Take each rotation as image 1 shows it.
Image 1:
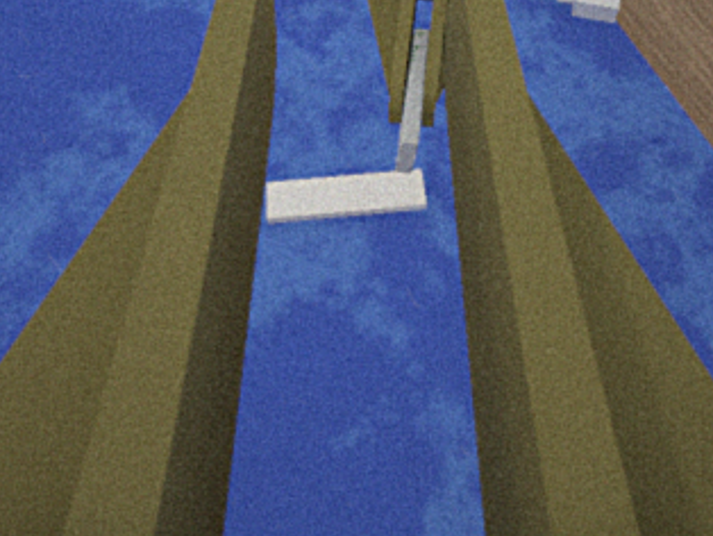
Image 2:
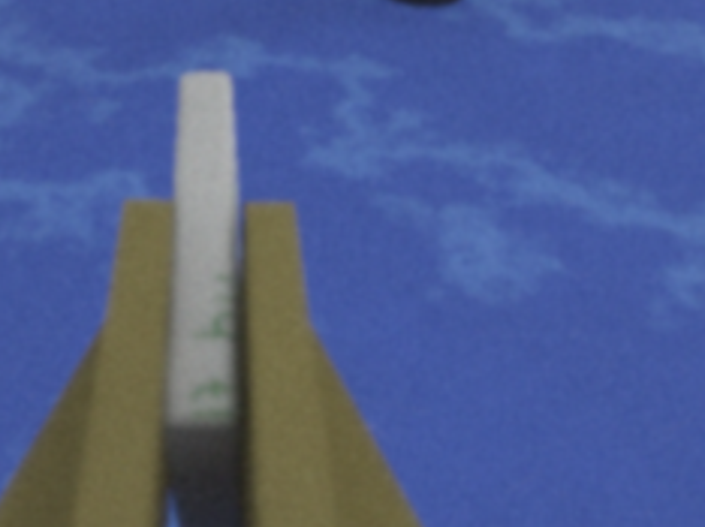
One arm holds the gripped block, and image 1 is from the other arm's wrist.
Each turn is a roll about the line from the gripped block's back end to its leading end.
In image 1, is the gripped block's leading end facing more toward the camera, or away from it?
Toward
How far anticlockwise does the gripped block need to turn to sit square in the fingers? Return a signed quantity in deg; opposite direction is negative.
5
